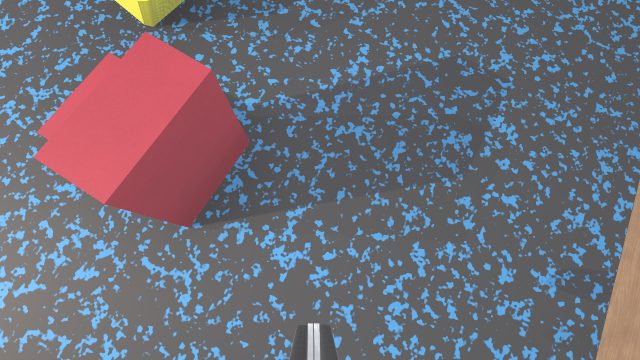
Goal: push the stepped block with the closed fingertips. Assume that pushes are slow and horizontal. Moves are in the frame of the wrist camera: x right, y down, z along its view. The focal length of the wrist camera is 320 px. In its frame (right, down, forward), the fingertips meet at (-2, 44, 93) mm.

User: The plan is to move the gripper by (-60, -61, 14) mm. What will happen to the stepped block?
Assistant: It slides along with almost no turn.

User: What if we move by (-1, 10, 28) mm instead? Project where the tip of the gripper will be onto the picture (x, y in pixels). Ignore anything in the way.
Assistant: (311, 322)

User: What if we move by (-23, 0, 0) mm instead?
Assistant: (234, 330)

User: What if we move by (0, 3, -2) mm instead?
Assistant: (313, 344)
